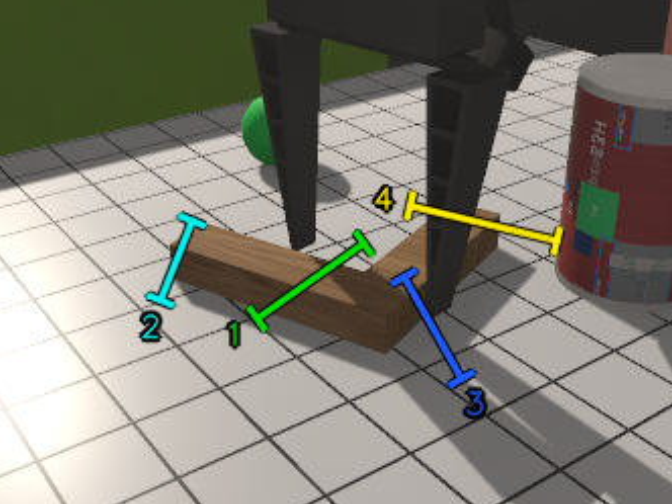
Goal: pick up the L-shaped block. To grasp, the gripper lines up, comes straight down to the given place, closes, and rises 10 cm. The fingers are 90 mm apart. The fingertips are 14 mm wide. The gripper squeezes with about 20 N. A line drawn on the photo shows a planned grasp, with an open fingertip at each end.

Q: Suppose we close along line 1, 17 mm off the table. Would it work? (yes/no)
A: yes
